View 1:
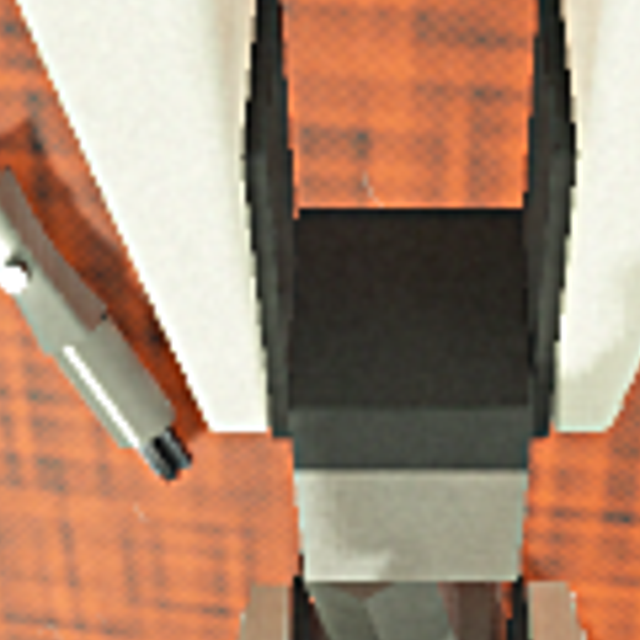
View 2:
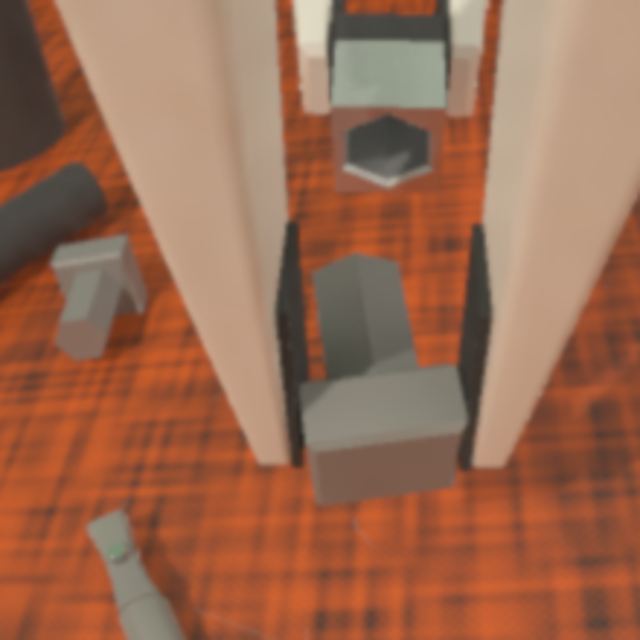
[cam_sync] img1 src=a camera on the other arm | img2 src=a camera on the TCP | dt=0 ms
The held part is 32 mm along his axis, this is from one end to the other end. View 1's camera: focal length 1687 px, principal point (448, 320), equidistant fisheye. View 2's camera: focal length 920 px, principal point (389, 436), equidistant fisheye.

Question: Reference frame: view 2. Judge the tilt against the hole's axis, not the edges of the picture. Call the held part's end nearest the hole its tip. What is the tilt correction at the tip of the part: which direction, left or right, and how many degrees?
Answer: Right, 9°
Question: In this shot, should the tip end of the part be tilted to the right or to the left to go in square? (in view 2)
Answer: It should be tilted to the right.
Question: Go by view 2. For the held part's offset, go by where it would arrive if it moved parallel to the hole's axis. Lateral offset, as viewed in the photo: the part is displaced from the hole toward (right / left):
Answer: Left
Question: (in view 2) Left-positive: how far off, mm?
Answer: 4.5 mm
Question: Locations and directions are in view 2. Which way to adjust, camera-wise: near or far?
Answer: Near.
